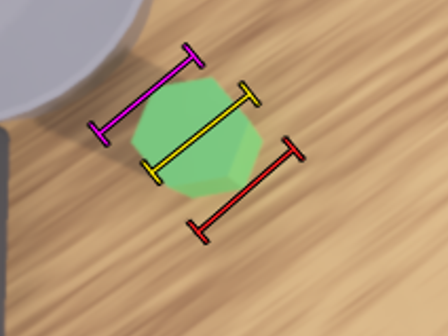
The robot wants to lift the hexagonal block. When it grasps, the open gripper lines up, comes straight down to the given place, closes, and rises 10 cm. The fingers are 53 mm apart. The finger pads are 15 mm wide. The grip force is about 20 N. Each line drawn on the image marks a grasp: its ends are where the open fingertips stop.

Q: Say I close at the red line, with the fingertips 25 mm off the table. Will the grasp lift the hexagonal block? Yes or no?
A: No
